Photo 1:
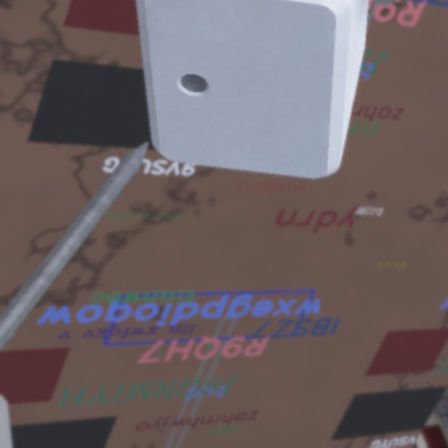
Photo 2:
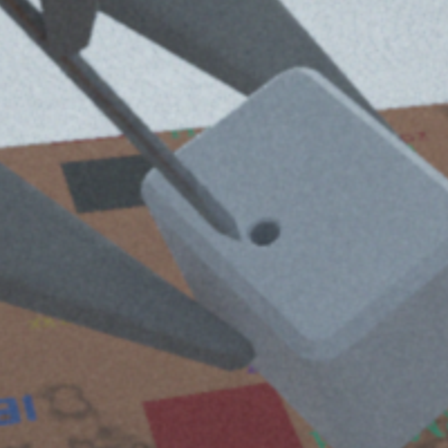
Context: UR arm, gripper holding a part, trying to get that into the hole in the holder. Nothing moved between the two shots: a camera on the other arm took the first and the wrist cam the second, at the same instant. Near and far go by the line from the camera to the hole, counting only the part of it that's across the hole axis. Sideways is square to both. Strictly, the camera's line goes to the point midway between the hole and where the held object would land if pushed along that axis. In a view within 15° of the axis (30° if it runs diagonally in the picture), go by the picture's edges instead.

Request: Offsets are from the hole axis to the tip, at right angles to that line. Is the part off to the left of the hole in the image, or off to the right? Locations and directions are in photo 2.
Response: It's off to the left.
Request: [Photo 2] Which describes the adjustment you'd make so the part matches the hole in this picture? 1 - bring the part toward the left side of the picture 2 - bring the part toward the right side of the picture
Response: 2
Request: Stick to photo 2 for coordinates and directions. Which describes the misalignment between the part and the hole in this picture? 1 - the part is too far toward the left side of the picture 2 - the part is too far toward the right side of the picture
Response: 1
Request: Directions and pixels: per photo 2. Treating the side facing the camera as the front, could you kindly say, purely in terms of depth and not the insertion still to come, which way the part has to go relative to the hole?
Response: Toward the back
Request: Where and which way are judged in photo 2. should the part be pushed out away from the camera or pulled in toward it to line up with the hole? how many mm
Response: pushed out away from the camera, 4.4 mm
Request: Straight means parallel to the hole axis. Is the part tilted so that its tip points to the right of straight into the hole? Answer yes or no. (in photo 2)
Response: yes
